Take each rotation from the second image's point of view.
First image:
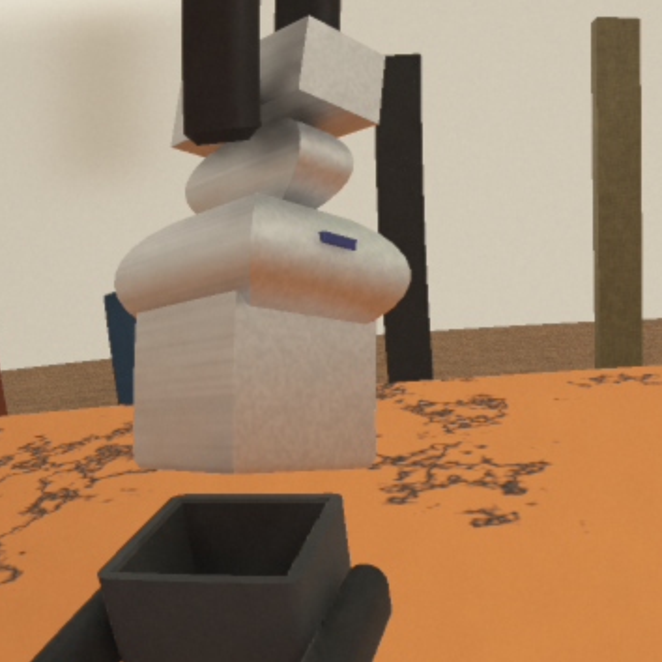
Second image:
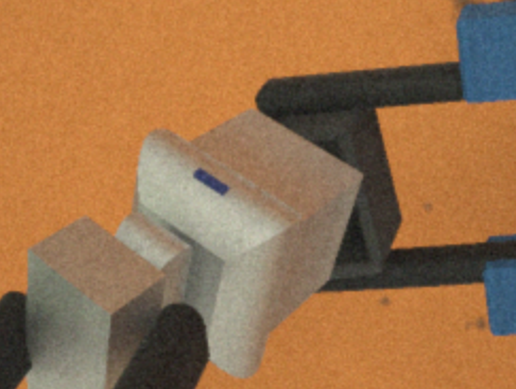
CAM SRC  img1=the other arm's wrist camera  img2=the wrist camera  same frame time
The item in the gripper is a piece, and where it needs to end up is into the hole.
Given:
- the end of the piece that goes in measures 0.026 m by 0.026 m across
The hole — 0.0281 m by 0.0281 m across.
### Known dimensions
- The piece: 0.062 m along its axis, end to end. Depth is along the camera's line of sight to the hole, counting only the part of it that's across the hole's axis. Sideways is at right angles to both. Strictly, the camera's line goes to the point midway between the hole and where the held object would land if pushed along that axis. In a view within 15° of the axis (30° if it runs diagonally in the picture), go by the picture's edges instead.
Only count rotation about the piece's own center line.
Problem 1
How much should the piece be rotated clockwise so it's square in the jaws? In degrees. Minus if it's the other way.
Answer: -21
